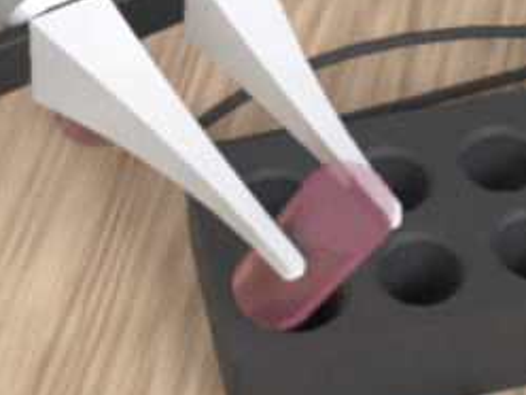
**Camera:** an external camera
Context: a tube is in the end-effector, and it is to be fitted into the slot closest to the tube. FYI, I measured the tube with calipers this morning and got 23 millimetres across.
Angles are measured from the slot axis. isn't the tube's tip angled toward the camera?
no

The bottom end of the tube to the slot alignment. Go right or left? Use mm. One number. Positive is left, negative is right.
-6.9

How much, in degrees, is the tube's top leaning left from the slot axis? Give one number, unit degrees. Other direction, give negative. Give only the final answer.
-16

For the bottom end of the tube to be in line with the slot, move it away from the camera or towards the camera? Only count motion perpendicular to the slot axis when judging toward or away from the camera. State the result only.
Away

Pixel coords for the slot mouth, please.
(300, 293)

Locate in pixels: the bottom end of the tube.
(274, 288)

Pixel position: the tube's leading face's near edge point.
(270, 326)

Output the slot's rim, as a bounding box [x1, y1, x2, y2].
[256, 260, 343, 327]

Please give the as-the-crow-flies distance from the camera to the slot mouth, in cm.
53.3 cm

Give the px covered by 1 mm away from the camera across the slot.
2.9

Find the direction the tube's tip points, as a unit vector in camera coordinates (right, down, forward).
[-0.35, 0.46, 0.82]

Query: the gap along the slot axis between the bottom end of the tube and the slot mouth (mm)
8.3 mm

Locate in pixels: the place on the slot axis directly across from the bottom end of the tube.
(299, 272)

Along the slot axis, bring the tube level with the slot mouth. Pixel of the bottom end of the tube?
(275, 308)

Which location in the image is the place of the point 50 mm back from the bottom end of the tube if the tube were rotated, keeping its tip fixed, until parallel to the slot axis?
(269, 156)
